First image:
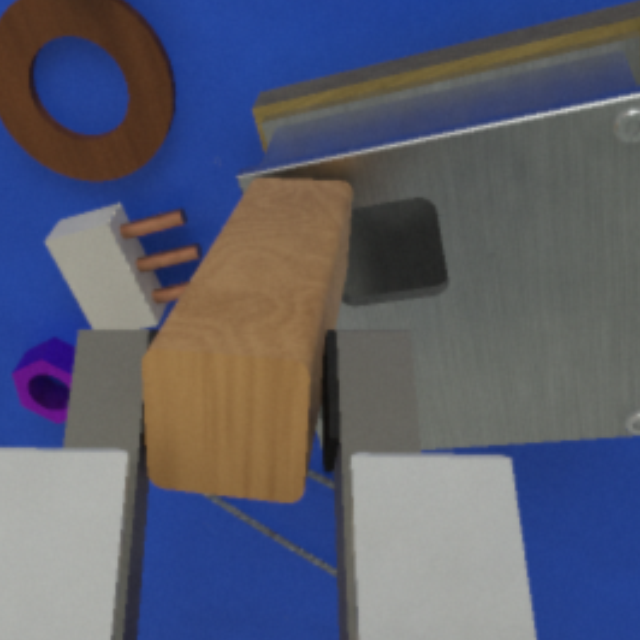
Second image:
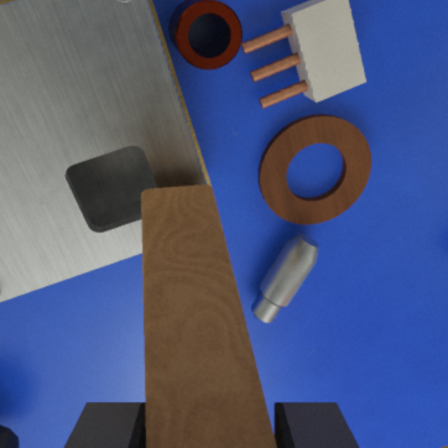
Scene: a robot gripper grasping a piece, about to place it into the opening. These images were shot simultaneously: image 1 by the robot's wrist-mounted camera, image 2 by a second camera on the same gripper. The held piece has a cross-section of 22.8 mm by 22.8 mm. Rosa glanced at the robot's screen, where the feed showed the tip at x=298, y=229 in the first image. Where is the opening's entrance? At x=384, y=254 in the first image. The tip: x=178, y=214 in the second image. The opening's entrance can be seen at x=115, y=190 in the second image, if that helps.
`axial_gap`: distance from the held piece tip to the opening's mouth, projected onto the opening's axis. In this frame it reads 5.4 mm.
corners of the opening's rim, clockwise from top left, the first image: x=317, y=215, x=434, y=194, x=451, y=293, x=341, y=308
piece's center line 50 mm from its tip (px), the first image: x=265, y=317
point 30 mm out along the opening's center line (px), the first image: x=373, y=330
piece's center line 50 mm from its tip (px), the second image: x=196, y=354
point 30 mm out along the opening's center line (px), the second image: x=113, y=239
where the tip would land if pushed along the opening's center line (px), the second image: x=176, y=207
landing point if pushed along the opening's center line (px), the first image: x=302, y=218
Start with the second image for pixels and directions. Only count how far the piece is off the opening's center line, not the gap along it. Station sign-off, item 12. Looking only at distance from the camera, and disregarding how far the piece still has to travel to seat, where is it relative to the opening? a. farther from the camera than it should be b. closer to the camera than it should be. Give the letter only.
a
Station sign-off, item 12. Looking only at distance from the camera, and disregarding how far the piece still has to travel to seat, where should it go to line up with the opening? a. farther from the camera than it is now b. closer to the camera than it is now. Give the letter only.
b
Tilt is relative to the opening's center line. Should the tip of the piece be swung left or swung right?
It should be swung left.
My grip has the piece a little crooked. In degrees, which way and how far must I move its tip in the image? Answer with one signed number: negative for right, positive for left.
1.9°
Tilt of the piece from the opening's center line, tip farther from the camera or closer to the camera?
closer
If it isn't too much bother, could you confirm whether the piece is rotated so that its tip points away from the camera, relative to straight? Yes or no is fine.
No
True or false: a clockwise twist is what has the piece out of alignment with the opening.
True
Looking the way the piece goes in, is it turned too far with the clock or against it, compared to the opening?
With it
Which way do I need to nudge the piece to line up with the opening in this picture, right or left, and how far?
Left, 19.3 mm
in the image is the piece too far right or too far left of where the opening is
too far right
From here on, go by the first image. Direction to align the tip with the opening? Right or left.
right
